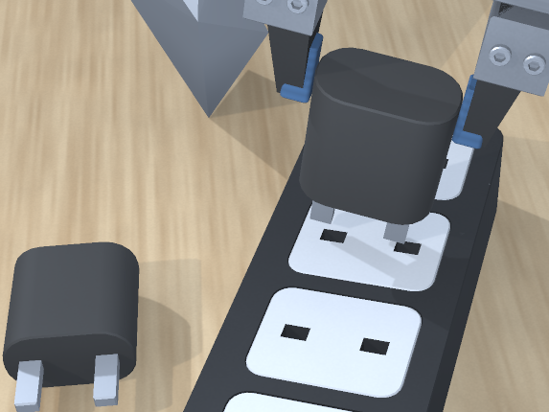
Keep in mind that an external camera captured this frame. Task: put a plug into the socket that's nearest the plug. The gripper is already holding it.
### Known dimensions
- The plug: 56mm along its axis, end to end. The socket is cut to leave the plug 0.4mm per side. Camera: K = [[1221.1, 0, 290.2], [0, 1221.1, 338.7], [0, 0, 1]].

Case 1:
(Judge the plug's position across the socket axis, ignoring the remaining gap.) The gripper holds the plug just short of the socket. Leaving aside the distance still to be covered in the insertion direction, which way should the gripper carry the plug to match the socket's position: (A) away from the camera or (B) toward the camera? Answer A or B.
B
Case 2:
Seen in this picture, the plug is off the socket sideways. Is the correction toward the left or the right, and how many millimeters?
Toward the right, 3 mm
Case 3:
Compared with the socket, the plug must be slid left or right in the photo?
Right
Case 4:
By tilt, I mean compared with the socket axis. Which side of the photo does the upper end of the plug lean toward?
The right.
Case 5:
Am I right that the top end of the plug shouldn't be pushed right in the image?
Yes
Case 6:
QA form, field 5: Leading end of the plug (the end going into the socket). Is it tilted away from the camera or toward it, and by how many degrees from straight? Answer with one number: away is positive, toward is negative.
8°
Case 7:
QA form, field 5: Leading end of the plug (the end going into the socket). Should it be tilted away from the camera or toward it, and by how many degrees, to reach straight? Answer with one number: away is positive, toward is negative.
-8°
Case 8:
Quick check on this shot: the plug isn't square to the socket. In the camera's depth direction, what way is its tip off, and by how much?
Away from the camera, 8°
